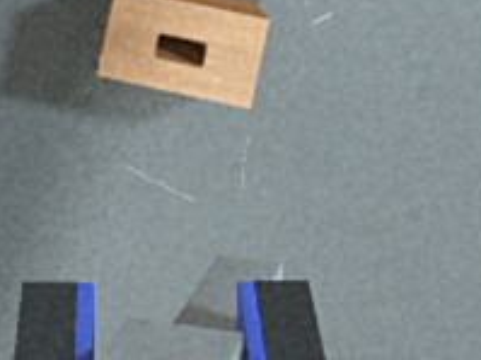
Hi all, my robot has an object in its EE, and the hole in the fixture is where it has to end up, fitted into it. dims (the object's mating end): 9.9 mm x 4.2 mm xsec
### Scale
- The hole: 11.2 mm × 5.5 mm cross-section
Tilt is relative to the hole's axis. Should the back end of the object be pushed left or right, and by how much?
Right, 18°
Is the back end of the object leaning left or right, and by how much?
Left, 18°
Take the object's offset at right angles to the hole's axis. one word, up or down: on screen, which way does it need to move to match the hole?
up
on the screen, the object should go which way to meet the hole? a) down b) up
b
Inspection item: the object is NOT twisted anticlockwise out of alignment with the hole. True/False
False
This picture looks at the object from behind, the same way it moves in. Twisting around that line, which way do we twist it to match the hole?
Clockwise.
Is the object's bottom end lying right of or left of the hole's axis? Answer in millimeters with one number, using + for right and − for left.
6.0
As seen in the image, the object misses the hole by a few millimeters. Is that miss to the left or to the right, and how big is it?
To the right, 6.0 mm
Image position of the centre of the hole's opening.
(180, 50)
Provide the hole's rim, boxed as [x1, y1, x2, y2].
[153, 33, 207, 68]
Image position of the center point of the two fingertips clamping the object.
(164, 352)
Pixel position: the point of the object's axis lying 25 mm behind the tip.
(211, 340)
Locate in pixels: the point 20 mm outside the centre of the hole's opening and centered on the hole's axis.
(185, 70)
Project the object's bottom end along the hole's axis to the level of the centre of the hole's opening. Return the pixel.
(207, 126)
